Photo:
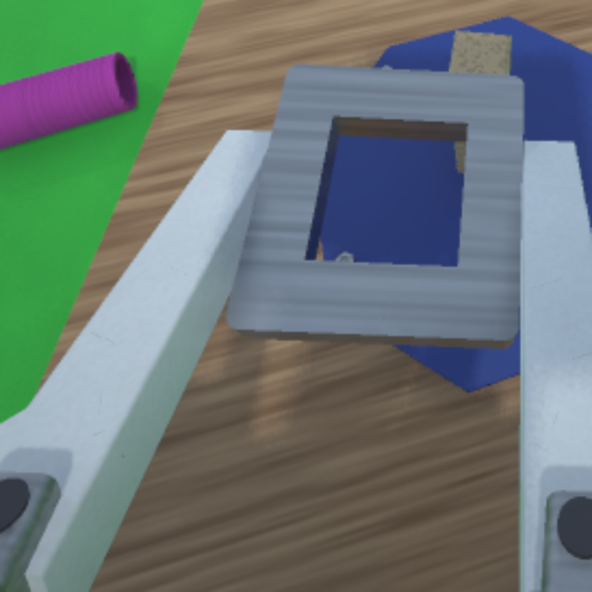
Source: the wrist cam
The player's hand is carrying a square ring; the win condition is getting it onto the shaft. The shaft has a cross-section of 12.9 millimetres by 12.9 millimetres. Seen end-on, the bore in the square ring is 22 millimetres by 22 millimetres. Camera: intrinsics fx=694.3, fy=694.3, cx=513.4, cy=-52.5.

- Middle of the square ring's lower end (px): (395, 203)
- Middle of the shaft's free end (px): (480, 56)
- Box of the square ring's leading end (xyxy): [236, 84, 520, 349]
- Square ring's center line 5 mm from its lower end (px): (393, 193)
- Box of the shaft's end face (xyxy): [451, 32, 507, 81]
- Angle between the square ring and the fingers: 59°
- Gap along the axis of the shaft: 2.2 cm
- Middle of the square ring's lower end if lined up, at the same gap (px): (478, 3)
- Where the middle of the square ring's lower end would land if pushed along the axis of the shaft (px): (407, 239)
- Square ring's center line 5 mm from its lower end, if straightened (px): (391, 193)

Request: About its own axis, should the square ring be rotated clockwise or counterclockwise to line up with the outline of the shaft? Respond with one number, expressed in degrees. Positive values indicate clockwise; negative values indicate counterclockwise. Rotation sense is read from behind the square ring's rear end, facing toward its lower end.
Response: +3

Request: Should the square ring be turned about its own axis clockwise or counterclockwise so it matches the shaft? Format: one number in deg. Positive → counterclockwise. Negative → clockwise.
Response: -3

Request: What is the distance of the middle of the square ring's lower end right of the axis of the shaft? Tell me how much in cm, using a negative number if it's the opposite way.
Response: -1.9

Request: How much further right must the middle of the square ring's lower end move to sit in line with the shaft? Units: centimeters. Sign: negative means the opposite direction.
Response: +1.9

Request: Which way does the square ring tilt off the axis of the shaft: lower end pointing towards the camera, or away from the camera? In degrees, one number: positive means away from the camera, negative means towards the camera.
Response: 0

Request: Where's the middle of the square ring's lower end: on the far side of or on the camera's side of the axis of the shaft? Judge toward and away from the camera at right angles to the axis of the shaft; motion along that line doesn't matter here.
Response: Camera's side

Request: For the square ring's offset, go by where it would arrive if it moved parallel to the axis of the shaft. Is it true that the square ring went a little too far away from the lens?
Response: No

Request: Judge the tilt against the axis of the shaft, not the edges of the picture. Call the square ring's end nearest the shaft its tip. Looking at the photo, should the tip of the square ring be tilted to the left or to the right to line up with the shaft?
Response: To the right.

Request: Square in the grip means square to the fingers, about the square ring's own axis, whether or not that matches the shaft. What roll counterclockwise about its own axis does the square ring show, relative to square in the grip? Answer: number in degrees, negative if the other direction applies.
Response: 0
